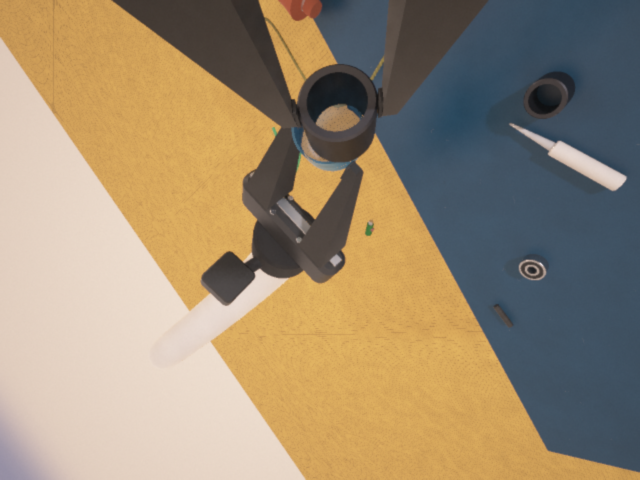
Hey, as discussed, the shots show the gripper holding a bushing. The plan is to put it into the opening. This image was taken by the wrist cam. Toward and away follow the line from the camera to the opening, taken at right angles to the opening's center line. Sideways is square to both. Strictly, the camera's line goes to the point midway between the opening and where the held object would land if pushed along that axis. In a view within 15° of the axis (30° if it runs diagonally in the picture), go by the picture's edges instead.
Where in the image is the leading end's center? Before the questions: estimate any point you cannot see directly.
(340, 129)
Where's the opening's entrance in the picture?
(327, 127)
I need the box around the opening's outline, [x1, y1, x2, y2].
[294, 93, 361, 161]
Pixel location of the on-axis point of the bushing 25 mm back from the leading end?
(337, 106)
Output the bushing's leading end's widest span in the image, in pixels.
69 px
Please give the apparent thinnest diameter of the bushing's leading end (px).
65 px
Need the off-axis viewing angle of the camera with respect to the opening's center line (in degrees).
17 deg
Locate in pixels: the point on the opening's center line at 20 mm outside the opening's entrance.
(321, 115)
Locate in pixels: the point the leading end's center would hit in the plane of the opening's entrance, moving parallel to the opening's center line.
(341, 130)
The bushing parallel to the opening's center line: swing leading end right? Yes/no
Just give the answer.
Yes
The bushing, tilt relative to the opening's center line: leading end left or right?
Left
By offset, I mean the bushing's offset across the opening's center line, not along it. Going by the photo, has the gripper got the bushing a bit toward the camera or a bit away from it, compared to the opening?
A bit toward the camera, 4 mm.
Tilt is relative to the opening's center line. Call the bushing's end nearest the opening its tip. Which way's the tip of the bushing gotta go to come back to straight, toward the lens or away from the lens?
Away
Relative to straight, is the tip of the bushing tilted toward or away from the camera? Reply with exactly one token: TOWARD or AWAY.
TOWARD
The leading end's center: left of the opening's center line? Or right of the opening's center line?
Right
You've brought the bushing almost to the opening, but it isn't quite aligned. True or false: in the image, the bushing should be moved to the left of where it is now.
True
